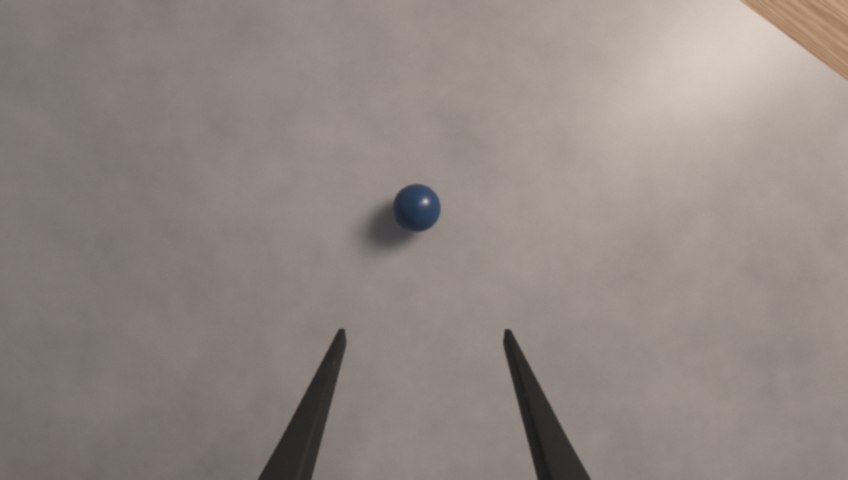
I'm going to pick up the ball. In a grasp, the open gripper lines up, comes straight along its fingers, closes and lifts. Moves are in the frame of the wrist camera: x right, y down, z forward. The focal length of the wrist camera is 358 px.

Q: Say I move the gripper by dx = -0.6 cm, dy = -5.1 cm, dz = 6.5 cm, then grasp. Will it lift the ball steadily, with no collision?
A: No

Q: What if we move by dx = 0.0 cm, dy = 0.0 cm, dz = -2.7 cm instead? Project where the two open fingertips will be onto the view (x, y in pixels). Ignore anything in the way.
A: (328, 356) and (521, 357)

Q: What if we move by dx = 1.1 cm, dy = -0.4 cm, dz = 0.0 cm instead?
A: (371, 326) and (529, 327)
